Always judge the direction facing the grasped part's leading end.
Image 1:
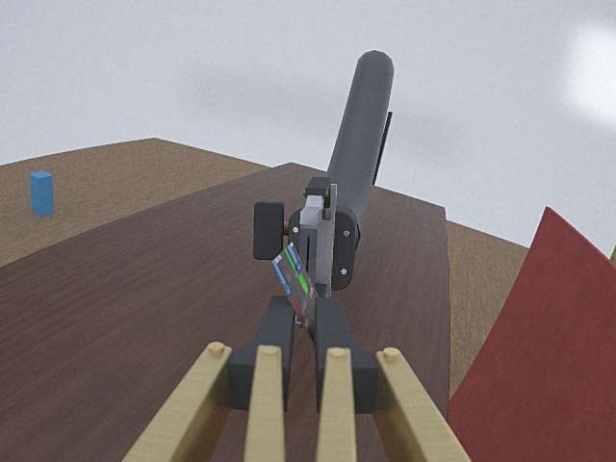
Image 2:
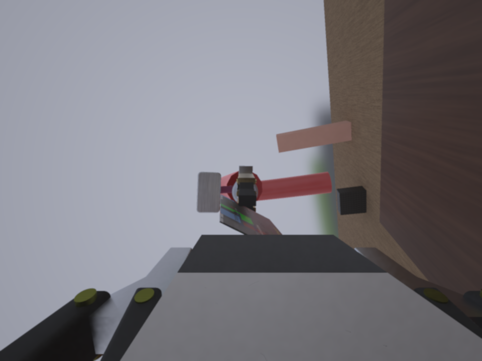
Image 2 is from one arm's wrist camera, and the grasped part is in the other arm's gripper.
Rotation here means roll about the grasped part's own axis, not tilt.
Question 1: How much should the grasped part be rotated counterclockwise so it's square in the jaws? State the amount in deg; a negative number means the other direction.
27
